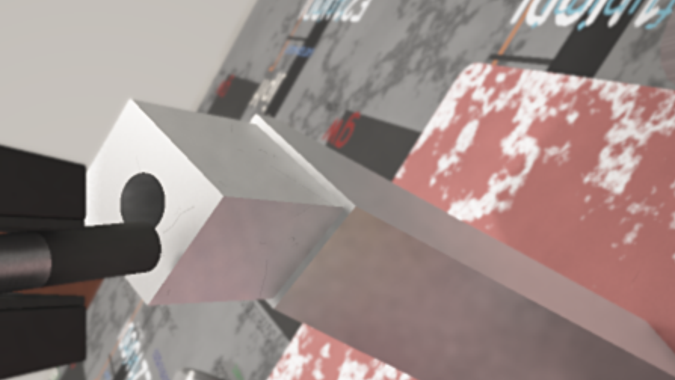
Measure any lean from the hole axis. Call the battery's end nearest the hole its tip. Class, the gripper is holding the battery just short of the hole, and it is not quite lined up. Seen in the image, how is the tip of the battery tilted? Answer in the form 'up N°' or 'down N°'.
up 5.9°

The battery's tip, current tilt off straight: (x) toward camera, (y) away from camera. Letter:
x

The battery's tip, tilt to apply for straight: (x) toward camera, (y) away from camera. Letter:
y

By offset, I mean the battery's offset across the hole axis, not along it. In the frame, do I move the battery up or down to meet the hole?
up

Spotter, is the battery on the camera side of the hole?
Yes
